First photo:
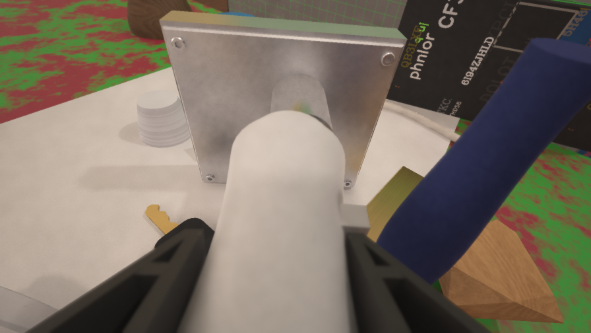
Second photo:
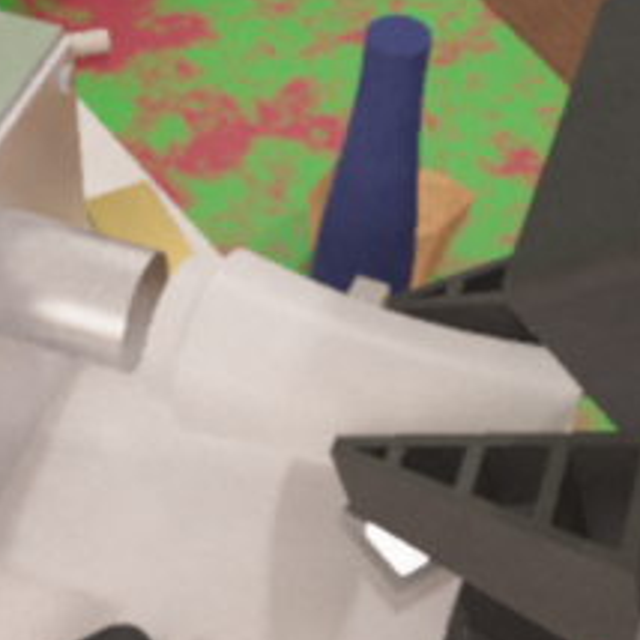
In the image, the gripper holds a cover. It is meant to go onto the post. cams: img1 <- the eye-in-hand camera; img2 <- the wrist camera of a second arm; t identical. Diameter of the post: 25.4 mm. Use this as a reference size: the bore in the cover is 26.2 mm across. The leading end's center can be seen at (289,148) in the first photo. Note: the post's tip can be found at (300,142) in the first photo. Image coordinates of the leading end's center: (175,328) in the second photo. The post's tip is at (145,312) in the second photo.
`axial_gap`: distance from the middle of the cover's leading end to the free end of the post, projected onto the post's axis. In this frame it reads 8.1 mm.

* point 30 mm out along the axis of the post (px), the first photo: (304,205)
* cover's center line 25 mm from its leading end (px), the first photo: (283,204)
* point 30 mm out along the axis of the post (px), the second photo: (289,355)
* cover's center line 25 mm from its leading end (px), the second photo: (295,368)
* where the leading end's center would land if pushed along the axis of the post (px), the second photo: (136,317)
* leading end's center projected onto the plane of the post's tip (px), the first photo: (289,134)
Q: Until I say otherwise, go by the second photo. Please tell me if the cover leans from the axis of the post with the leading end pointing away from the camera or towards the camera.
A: away
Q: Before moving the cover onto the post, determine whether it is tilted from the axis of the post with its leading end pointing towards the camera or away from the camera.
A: away
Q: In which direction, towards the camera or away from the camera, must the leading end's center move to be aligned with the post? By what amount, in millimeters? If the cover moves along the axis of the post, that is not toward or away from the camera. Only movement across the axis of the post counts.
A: 5.5 mm away
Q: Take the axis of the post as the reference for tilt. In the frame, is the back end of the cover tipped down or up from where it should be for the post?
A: down
